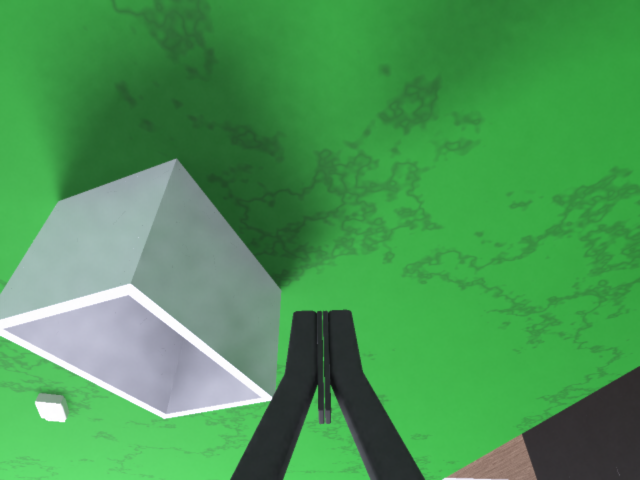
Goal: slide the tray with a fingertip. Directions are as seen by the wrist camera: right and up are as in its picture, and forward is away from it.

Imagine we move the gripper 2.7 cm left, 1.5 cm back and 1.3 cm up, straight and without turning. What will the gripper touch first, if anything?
Nothing
